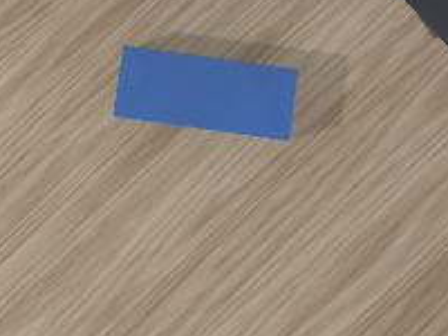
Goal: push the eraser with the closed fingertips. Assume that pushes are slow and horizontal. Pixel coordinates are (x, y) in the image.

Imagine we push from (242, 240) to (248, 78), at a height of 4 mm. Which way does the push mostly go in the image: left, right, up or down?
up

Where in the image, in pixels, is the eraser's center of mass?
(206, 93)

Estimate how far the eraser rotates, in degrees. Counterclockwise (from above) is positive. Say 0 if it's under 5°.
44
